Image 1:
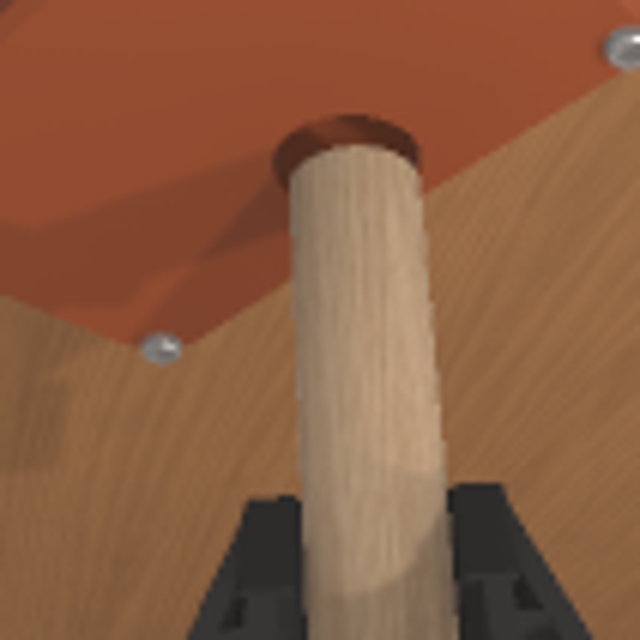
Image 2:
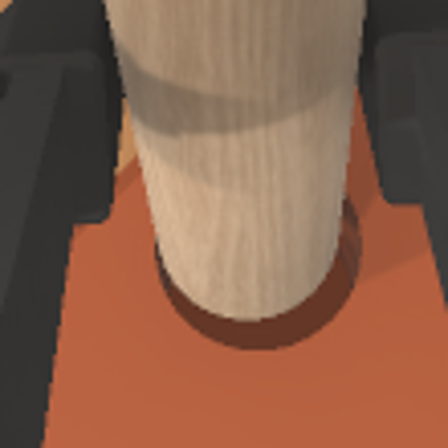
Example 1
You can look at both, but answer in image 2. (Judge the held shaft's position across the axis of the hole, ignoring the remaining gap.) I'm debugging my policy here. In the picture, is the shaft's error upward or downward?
Upward
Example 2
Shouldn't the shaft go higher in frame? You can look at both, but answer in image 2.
No
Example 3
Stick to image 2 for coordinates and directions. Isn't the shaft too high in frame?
Yes
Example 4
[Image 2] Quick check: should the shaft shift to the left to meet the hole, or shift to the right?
It should shift to the right.
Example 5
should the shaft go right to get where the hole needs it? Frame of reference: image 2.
yes
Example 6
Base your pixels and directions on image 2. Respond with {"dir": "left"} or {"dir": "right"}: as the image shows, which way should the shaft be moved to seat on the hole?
{"dir": "right"}
